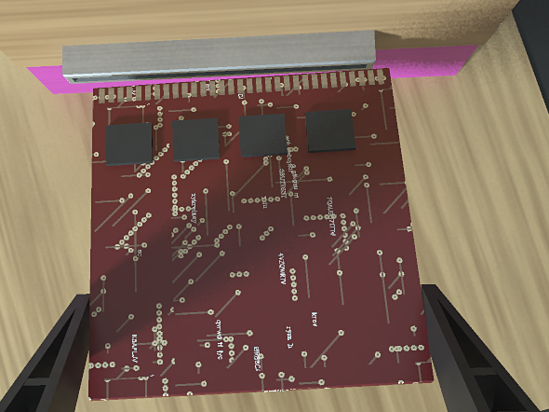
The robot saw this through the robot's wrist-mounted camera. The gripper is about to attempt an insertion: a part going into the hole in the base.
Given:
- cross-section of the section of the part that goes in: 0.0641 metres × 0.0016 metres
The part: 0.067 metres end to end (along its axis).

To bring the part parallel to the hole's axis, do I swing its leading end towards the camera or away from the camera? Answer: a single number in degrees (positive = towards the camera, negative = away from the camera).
15
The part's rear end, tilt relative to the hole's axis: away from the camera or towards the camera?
Towards
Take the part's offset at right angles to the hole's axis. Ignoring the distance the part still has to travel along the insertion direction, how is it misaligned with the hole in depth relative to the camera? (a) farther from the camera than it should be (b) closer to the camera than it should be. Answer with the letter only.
b
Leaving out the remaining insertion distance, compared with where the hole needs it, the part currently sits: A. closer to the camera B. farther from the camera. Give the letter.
A
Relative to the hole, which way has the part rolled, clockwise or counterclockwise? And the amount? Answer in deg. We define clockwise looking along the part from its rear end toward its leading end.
1° clockwise
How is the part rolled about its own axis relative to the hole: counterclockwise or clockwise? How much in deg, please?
1° clockwise
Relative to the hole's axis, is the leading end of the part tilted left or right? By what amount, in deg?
1° left
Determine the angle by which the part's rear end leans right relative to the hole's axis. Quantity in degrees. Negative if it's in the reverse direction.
1
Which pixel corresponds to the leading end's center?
x=240, y=79
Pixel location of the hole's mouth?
x=218, y=73
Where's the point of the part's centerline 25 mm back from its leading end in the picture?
x=246, y=184
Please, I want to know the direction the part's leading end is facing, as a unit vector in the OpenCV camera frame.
[-0.04, -0.93, 0.36]
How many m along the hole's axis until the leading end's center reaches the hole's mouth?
0.0026 m
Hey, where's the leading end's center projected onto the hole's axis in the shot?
x=218, y=84
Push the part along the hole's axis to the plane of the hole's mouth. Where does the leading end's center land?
x=239, y=67
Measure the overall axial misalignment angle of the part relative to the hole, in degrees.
15
